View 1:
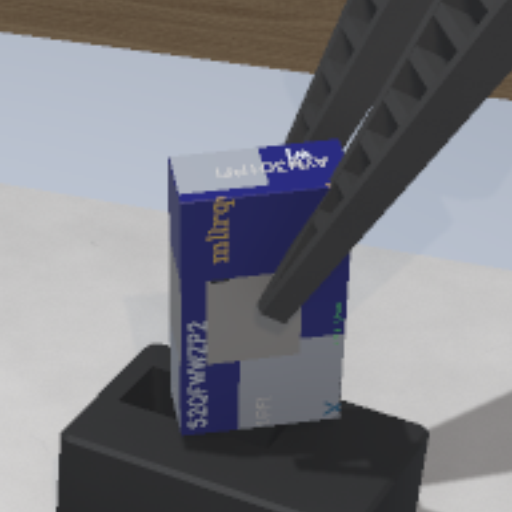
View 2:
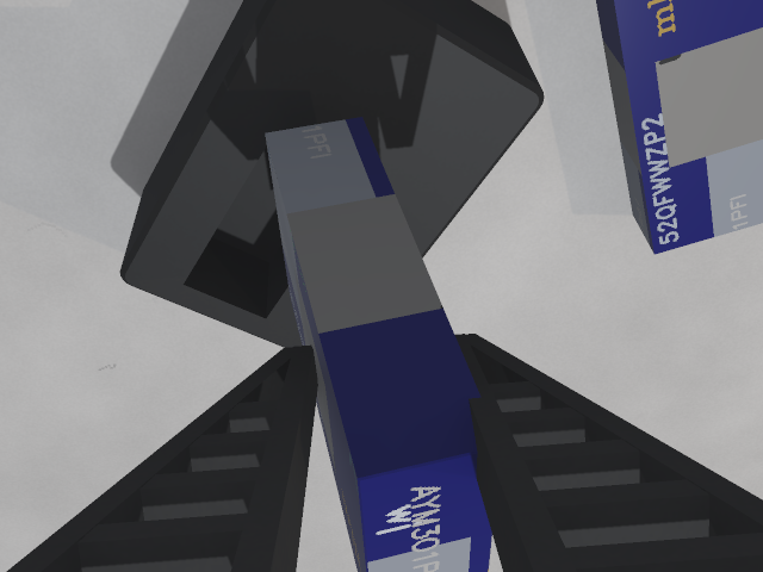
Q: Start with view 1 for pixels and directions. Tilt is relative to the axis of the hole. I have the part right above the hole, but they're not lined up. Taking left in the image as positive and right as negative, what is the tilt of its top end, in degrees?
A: 4°

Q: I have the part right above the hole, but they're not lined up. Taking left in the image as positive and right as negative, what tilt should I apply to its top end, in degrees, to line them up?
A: -4°

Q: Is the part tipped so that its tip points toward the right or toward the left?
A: Its tip points toward the right.

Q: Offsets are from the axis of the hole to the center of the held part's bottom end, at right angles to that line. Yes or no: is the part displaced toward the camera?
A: Yes

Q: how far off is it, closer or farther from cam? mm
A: closer, 9 mm

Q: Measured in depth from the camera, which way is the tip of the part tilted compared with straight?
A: Away from the camera

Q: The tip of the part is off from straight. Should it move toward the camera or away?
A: toward

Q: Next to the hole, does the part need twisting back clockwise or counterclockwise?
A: clockwise

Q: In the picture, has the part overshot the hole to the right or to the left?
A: It has overshot to the right.
